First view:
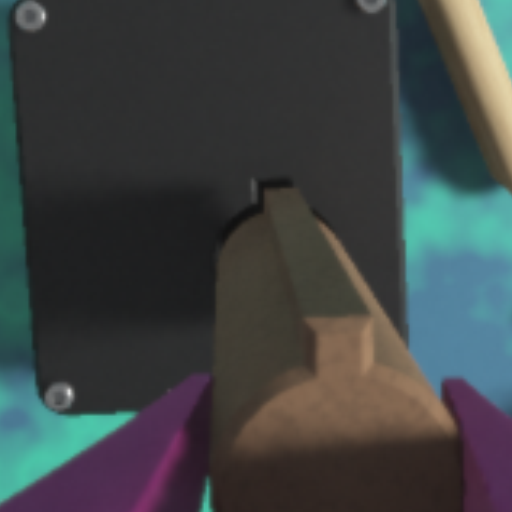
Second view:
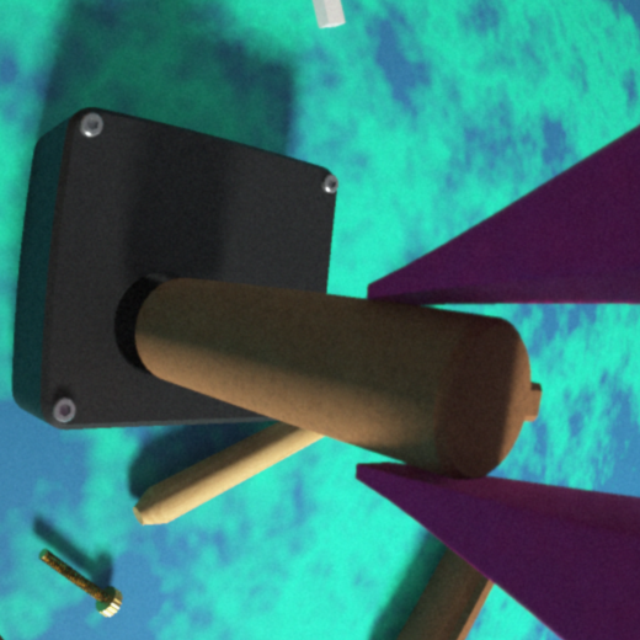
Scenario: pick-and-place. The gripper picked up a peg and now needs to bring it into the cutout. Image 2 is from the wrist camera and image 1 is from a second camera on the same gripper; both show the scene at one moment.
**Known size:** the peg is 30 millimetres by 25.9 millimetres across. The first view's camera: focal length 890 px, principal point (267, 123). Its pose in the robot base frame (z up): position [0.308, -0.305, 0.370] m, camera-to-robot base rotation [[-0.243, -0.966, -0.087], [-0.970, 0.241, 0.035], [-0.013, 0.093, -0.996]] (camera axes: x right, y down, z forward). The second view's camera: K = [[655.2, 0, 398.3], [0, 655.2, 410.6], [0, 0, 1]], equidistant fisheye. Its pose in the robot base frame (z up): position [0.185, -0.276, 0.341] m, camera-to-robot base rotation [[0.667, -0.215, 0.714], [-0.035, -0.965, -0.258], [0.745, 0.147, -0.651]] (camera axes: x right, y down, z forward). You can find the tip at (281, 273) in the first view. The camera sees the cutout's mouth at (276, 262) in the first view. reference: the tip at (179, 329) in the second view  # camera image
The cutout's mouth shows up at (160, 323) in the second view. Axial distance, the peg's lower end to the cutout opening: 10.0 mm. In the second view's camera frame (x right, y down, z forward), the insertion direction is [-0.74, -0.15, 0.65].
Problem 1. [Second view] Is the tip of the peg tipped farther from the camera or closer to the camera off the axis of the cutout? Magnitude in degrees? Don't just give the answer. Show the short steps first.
If it were straight, the peg would be seen about 29° from end-on
It's seen about 31° from end-on
Its rear end leans 31 - 29 = 2° farther from the camera, so its tip points closer to the camera
=> Closer, 2°
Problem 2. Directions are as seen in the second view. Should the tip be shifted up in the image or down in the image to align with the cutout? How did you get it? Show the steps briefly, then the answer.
Tip at (179, 329), cutout at (160, 323)
Gap along the axis ≈ 10.0 mm
Pushed straight in, it lands at (160, 327)
Its miss has a component of 4.6 px down in the image
Scale that way ≈ 3.84 px/mm
Offset = 4.6 / 3.84 = 1.2 mm
=> Up
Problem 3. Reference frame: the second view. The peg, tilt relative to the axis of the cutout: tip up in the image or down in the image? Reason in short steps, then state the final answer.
Tip at (179, 329)
50 mm back along its center line: (310, 359)
If it were straight, that would be at (308, 343)
The difference has a component of 15.9 px down in the image
At about 5.25 px/mm, that's 15.9 / 5.25 = 3.0 mm
Its rear end leans asin(3.0 / 50) = 3° that way, so its tip points up in the image
=> Up
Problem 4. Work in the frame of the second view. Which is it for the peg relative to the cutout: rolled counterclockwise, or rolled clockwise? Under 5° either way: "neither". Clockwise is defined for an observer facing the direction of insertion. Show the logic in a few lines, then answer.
Across its tip, its midline runs from (173, 375) to (185, 283)
Matched to the cutout, that would run from (174, 375) to (184, 283)
So it's rolled about 2° clockwise
=> neither
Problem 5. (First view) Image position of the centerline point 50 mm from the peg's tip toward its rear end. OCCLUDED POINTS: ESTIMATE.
(304, 356)
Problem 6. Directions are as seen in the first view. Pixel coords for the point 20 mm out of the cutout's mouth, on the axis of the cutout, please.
(275, 288)
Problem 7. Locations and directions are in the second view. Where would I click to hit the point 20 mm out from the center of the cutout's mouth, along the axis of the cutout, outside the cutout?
(199, 326)
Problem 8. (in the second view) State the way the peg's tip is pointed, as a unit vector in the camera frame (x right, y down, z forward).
[-0.75, -0.21, 0.63]
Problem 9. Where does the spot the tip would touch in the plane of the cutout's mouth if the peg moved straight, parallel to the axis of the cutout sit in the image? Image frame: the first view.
(281, 261)
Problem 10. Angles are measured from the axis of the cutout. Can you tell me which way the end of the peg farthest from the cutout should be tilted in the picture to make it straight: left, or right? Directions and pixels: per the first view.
Left
